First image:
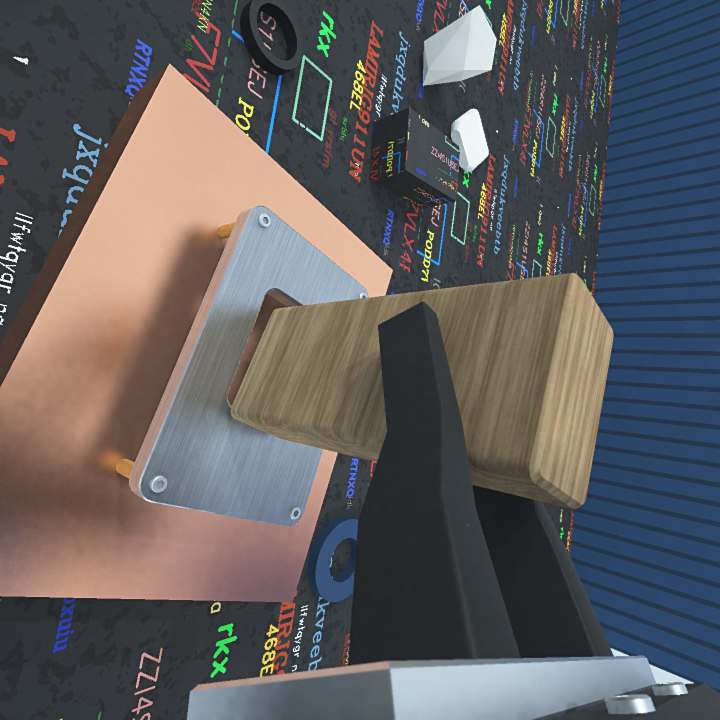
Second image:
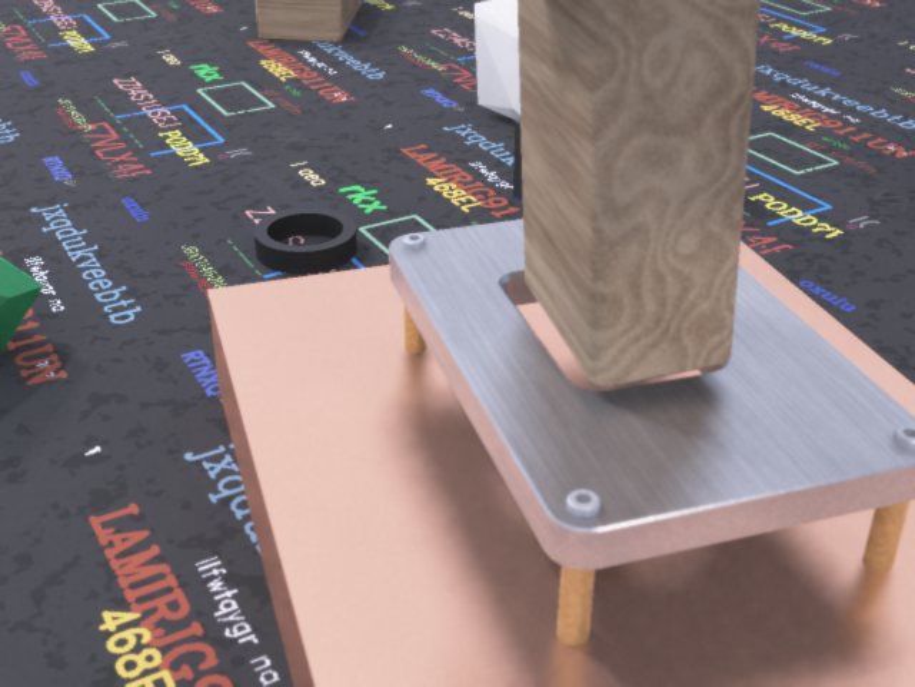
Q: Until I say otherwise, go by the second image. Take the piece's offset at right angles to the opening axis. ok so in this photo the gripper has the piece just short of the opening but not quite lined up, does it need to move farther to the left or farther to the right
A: farther to the left
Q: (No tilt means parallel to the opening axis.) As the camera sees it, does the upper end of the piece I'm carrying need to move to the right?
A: Yes
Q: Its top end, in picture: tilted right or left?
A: left
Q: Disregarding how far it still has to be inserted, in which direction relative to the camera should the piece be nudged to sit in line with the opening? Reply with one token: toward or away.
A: away
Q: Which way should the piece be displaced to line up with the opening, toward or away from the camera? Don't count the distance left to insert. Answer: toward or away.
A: away
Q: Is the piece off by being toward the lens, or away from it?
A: Toward the lens, 4.8 mm.
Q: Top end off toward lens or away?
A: toward
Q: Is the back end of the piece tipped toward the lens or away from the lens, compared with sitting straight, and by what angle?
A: Toward the lens, 2°
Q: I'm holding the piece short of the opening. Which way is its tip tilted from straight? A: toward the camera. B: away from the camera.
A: B
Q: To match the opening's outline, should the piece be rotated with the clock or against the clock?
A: against
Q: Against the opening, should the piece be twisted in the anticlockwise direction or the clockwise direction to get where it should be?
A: anticlockwise
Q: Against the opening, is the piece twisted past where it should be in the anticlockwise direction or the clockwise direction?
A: clockwise
